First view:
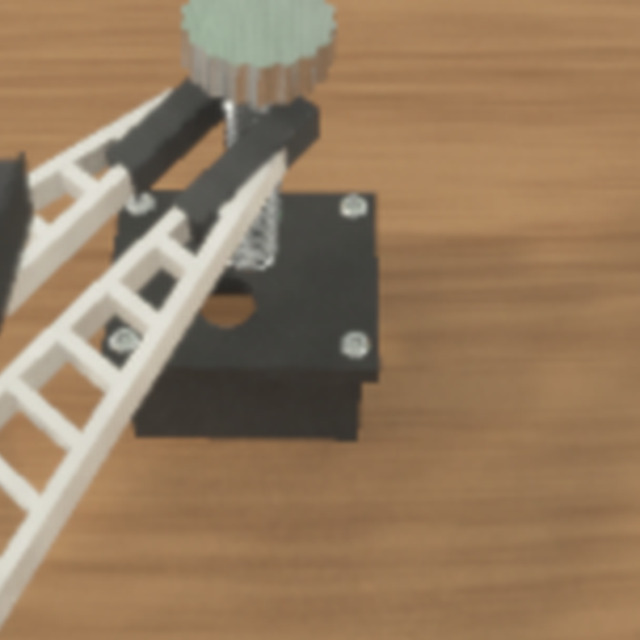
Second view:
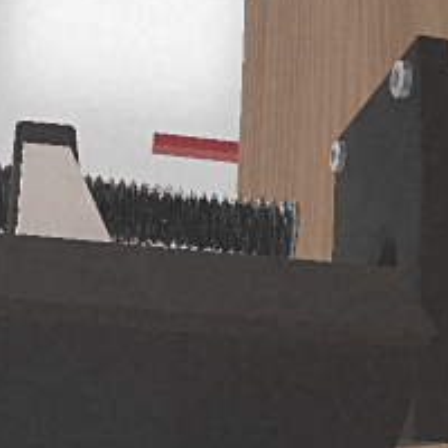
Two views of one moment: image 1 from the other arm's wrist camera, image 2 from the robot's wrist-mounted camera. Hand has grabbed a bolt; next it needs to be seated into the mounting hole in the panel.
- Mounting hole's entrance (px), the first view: (226, 297)
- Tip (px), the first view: (249, 251)
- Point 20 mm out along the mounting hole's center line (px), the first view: (221, 245)
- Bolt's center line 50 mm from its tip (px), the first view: (256, 77)
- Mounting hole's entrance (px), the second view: (379, 275)
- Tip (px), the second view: (294, 236)
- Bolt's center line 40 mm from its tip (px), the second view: (54, 205)
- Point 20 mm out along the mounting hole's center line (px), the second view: (260, 262)
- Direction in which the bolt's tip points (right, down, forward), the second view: [0.98, 0.13, -0.16]
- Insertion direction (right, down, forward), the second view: [0.99, 0.11, -0.05]
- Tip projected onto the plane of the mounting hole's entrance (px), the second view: (375, 245)
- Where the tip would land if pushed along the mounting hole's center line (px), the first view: (251, 287)

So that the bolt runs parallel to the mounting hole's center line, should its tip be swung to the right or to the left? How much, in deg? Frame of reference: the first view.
Right, 4 degrees

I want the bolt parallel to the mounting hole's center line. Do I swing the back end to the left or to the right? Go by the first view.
Left

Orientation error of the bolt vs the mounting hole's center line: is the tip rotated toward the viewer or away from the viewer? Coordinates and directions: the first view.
Toward

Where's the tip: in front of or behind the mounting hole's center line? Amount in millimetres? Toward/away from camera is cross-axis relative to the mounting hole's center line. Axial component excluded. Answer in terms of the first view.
Behind, 2 mm

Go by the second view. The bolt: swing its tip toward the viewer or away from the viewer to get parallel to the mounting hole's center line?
Away
